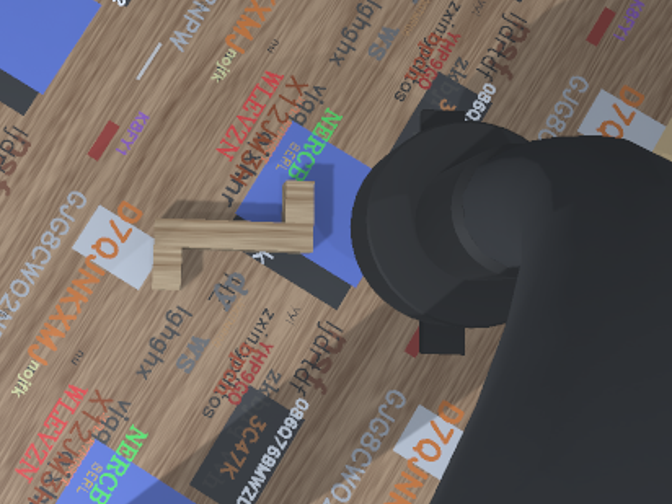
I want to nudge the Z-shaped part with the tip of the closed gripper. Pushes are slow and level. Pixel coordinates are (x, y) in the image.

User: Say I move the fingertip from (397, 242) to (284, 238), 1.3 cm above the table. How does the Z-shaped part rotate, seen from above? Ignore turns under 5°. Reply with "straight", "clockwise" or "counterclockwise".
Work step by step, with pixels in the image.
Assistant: In the image, it goes mostly left.
The center of mass is at (232, 236).
The push's line passes through the center of mass.
Pushing left, through the center of mass, slides it with almost no turn.
Answer: straight
